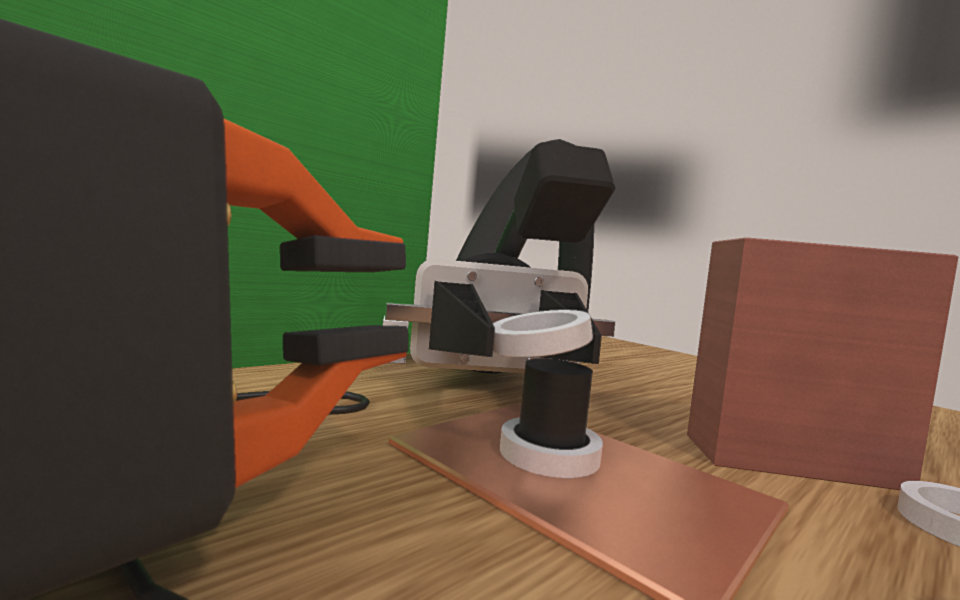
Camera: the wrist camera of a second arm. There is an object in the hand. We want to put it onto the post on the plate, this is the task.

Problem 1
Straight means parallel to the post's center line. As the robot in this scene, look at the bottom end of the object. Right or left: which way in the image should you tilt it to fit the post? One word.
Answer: left
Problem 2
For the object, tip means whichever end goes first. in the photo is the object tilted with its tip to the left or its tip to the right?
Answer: right
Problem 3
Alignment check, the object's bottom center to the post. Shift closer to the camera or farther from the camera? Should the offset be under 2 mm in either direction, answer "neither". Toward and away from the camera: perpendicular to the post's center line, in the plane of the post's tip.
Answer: neither
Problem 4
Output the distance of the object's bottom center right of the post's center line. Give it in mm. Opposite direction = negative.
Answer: -6.7
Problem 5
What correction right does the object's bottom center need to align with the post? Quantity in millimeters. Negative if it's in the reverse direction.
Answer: 6.7
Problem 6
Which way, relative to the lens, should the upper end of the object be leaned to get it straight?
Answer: Away from the lens
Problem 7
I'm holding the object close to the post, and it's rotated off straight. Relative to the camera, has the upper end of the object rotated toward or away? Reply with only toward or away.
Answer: toward
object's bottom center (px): [541, 342]
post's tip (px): [558, 366]
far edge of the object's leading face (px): [542, 330]
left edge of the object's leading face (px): [492, 347]
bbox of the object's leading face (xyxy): [492, 329, 592, 357]
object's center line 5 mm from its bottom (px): [539, 328]
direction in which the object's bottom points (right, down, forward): [0.15, 0.98, 0.13]
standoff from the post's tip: 7.5 mm
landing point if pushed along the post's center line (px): [539, 363]
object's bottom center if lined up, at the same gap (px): [561, 344]
